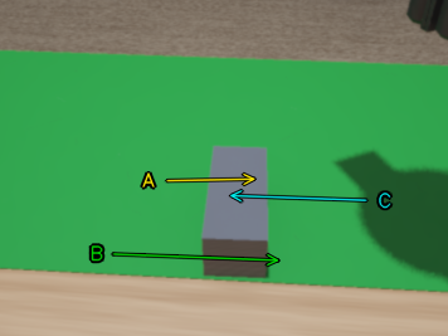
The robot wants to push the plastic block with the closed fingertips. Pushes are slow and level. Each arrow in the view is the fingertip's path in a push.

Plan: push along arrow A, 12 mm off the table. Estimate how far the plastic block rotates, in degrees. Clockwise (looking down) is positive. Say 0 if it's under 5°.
47
